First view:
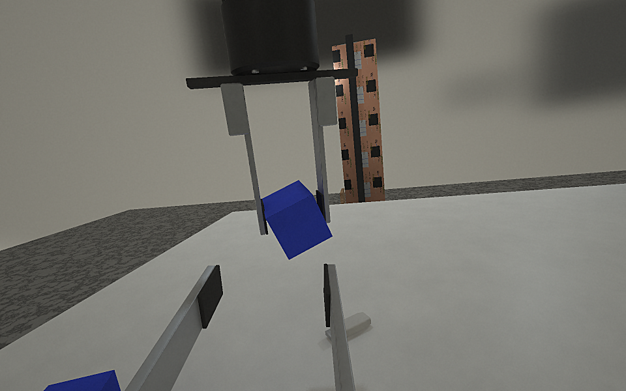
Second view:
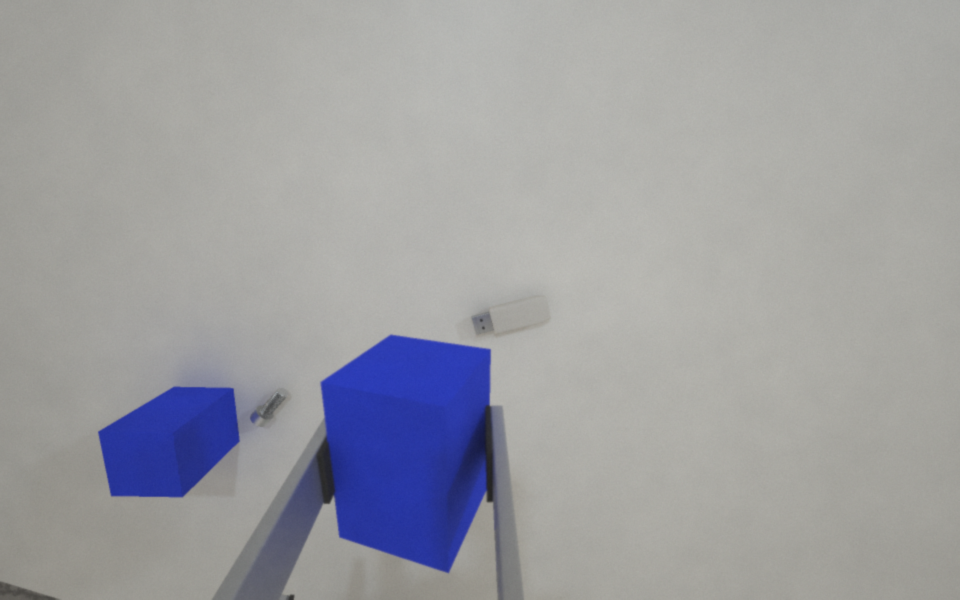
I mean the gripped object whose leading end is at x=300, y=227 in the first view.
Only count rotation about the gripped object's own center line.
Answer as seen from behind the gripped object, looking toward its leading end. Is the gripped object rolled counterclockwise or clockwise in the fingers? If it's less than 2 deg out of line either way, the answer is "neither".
clockwise

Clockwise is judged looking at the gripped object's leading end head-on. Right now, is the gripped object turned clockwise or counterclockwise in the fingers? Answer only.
counterclockwise
